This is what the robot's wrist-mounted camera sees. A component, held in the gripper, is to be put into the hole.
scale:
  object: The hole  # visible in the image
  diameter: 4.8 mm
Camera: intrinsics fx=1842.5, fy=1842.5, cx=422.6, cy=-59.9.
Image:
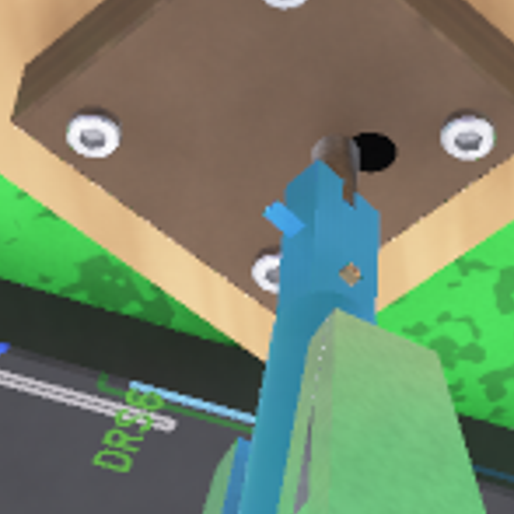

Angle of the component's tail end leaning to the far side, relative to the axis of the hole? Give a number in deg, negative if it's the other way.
-10
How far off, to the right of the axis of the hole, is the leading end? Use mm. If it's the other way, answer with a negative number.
-3.2
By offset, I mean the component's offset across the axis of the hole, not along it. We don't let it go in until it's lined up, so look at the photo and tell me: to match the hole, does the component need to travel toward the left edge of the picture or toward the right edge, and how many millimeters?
Toward the right edge, 3.2 mm
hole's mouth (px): [370, 152]
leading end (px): [335, 153]
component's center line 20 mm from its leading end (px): [328, 280]
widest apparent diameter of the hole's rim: 52 px
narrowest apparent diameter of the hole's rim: 40 px
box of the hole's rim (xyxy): [344, 132, 396, 172]
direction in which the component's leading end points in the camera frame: [-0.01, -0.41, 0.91]
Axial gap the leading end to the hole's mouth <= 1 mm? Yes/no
yes
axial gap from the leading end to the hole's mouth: 0.7 mm
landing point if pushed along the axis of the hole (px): [336, 148]
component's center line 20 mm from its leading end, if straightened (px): [329, 313]
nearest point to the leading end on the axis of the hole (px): [370, 157]
